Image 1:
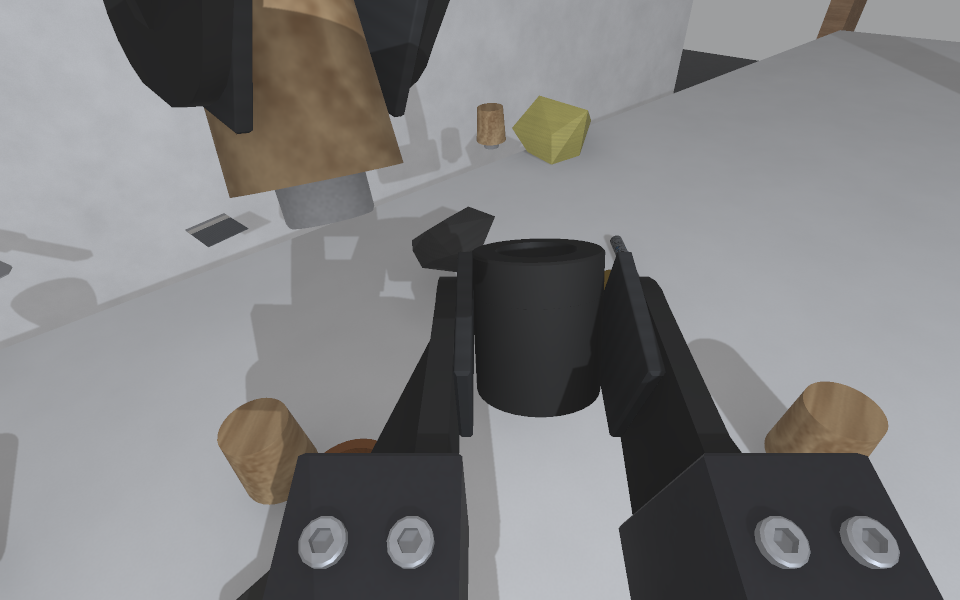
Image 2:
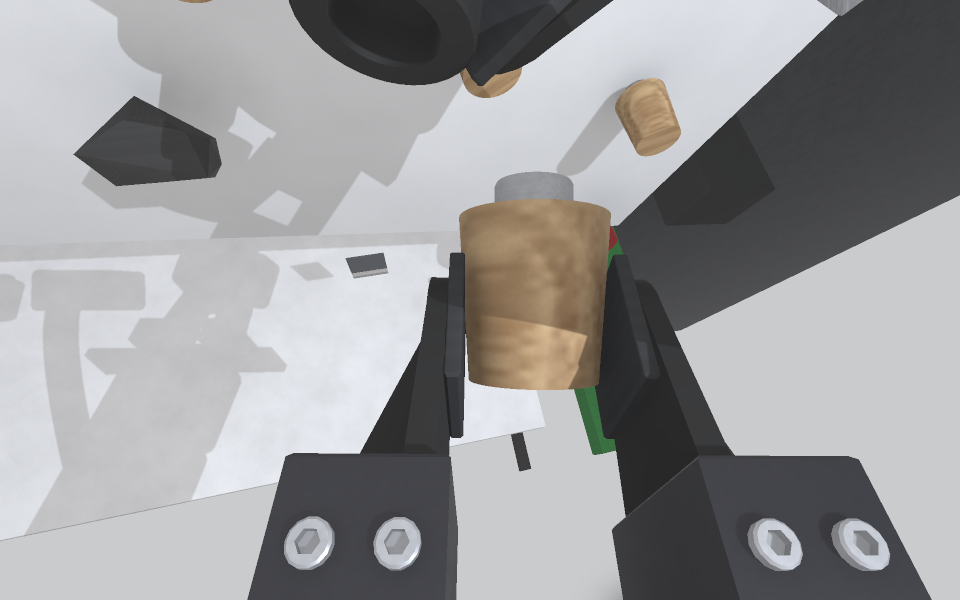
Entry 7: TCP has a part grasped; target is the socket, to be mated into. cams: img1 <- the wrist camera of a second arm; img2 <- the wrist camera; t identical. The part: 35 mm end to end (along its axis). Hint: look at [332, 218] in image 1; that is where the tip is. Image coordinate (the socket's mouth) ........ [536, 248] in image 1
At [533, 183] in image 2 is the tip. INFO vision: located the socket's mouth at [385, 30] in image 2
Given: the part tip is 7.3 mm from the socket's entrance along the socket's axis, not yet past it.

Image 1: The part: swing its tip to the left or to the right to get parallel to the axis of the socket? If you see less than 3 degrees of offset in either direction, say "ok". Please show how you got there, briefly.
Tip at [332, 218]
30 mm back along its center line: [270, 11]
If it were straight, that would be at [303, 10]
The difference has a component of 30.6 px to the left
At about 7.16 px/mm, that's 30.6 / 7.16 = 4.3 mm
Its tail end leans asin(4.3 / 30) = 8° that way, so its tip points to the right
Answer: left

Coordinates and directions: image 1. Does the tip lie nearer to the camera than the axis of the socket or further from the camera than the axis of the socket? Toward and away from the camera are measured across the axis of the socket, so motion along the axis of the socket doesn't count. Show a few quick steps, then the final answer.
Image 1: tip at [332, 218], socket at [536, 248]
Image 2: tip at [533, 183], socket at [385, 30]
Let g be the gap along the axis, d the offset away from image 1's camera, and s the offset to the right in image 1
s ≈ -34.3 mm
In image 1 it looks 5.7 mm out along the axis: 0.98 g + 0.18 d + 0.04 s = 5.7
In image 2 it looks 29.8 mm across the axis (right is positive): -0.51 d - 0.86 s = 29.8
Solving: g = 7.3 mm, d = -0.6 mm
Answer: nearer

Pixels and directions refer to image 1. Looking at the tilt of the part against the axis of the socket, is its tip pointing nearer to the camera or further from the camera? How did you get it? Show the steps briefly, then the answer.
If it were straight, the part would be seen about 85° from end-on
It's seen about 84° from end-on
Its tail end leans 85 - 84 = 1° nearer to the camera, so its tip points further from the camera
Answer: further

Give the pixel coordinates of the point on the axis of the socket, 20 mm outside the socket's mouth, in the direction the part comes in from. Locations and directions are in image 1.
[535, 128]

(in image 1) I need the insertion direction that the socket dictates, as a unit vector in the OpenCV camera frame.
[0.05, 0.96, 0.29]

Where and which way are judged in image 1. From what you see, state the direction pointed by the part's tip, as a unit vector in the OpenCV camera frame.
[0.18, 0.93, 0.33]

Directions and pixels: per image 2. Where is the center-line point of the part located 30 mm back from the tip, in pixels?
[532, 349]

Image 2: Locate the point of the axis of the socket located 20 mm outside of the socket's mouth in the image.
[359, 179]

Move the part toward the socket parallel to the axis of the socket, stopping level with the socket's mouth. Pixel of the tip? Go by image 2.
[538, 145]

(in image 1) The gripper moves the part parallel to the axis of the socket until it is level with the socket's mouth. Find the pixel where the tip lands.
[338, 262]
